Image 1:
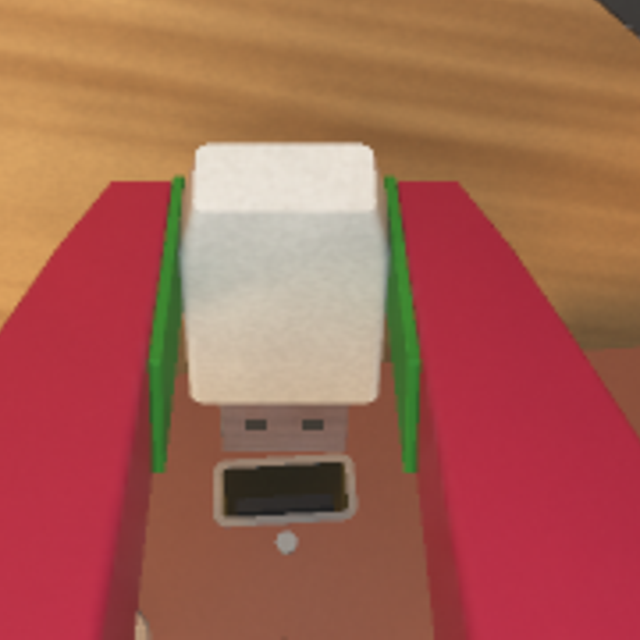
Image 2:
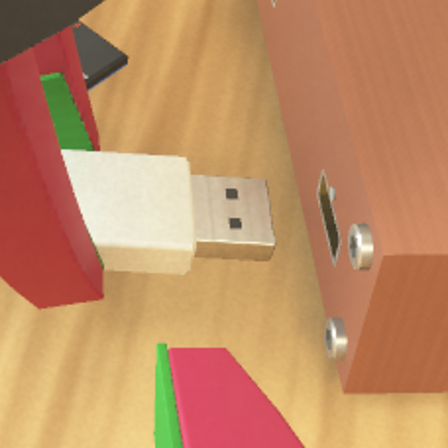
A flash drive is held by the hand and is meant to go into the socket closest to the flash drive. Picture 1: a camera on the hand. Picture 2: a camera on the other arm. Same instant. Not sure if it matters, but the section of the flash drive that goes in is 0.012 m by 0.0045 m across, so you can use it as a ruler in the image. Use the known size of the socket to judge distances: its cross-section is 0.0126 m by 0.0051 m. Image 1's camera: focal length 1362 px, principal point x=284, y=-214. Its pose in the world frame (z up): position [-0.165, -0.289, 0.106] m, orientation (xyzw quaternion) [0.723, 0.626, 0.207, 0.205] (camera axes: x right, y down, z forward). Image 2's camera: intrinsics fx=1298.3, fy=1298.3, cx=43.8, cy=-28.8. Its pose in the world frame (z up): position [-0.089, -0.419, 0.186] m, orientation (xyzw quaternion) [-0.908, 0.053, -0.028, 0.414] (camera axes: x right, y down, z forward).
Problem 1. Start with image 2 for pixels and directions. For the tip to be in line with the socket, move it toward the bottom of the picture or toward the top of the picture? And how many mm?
0.3 mm up
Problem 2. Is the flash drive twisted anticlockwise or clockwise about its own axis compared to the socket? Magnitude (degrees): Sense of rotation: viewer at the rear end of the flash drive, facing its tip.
3° clockwise
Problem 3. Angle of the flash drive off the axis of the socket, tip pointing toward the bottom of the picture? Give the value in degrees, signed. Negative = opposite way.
4
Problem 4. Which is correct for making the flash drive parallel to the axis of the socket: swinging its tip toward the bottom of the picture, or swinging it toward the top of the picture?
Up
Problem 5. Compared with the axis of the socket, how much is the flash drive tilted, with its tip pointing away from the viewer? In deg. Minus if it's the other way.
3
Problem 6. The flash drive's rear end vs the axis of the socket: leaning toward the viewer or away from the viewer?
Toward
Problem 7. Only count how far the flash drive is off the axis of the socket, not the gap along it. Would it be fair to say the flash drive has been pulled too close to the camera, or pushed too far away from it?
pushed
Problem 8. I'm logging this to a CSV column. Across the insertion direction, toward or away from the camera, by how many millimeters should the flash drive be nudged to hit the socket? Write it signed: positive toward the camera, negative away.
1.0
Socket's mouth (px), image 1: x=284, y=489
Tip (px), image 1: x=284, y=430
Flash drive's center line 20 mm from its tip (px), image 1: x=284, y=319
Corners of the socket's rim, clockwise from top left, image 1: x=221, y=468, x=344, y=461, x=348, y=511, x=221, y=518
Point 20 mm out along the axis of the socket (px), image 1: x=277, y=372
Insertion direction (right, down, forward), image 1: [0.03, 0.83, 0.56]
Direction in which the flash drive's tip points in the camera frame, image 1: [0.00, 0.78, 0.62]
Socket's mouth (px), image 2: x=328, y=216
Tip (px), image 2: x=268, y=219
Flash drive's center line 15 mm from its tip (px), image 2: x=168, y=213
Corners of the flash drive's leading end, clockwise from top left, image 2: x=266, y=178, x=276, y=244, x=270, y=262, x=260, y=196
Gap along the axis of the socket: 8.9 mm
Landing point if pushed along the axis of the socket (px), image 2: x=327, y=219
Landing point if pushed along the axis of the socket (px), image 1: x=287, y=480
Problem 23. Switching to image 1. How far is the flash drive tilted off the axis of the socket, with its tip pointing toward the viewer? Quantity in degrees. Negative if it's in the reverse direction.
-5
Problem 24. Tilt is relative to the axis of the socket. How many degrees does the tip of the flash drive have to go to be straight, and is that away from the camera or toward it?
5°, toward the camera
